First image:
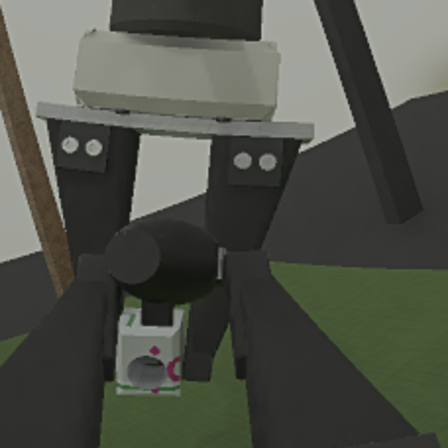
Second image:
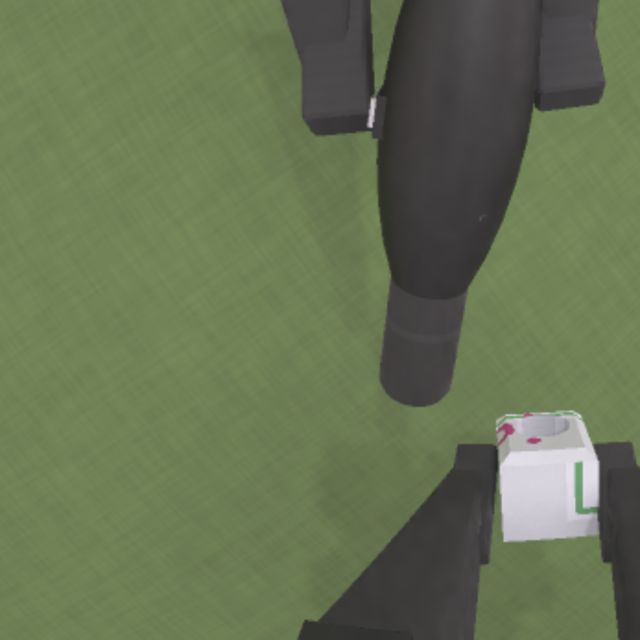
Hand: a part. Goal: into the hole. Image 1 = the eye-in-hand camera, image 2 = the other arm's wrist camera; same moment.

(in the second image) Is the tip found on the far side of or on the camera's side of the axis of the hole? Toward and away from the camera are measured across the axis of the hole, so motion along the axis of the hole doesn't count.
Camera's side
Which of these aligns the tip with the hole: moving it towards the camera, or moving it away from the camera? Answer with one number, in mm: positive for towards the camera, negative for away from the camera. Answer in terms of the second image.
-47.6
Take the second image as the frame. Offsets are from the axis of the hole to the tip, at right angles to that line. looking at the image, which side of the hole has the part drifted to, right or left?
left
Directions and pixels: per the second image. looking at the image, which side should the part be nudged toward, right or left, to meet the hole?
right
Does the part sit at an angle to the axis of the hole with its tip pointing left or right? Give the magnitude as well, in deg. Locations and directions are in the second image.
11° left
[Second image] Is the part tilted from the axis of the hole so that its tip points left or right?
Left
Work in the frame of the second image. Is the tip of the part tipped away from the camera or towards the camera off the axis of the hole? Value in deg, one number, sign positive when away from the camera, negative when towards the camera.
18
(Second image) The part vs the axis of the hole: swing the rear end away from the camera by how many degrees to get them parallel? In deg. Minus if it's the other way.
18
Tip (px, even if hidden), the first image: (218, 267)
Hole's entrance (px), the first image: (147, 372)
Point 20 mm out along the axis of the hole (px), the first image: (138, 397)
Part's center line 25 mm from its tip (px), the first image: (197, 265)
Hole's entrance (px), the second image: (542, 425)
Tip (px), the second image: (414, 387)
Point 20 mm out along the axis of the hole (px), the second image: (539, 346)
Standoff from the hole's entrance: 28.2 mm
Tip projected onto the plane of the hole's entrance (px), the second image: (424, 532)
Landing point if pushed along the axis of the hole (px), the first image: (221, 243)
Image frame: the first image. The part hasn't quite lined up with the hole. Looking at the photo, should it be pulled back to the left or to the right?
It should be pulled back to the left.
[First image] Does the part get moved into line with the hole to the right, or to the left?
left
